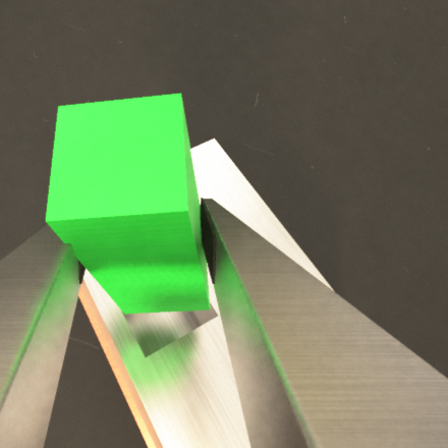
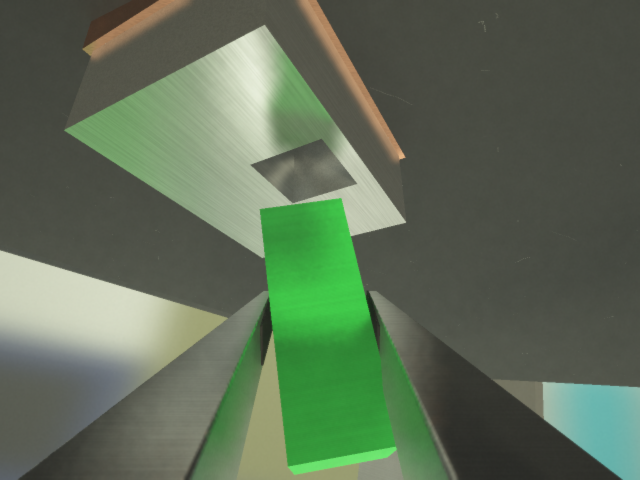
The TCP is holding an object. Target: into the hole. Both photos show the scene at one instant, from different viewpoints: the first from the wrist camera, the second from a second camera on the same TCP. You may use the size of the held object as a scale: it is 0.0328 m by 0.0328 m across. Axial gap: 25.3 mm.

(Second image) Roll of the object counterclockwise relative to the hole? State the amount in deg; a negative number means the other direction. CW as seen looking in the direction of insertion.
-28

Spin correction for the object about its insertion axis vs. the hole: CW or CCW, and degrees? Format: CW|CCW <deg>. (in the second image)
CCW 28

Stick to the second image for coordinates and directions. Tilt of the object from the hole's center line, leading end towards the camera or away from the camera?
Away

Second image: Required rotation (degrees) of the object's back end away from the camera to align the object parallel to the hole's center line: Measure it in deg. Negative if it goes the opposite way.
+5

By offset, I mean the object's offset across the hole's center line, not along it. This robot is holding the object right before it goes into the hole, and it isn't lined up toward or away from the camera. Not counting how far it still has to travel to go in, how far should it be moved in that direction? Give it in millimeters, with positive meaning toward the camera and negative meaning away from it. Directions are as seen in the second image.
+3.0 mm

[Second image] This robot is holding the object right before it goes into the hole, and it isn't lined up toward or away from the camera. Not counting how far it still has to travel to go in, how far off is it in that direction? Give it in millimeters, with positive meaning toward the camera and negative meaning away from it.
-3.0 mm

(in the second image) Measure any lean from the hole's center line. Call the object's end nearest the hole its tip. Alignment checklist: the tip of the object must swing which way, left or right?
right

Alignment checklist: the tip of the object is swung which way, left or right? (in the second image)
left
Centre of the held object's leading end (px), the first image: [165, 269]
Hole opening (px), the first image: [161, 299]
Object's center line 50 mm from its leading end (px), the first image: [145, 219]
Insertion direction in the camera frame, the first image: [0.00, 0.61, 0.79]
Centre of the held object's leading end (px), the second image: [302, 226]
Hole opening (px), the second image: [305, 174]
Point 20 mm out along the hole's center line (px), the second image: [304, 212]
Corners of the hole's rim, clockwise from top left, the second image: [249, 164], [321, 138], [357, 183], [292, 203]
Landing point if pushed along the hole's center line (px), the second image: [303, 178]
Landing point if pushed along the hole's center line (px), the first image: [164, 292]
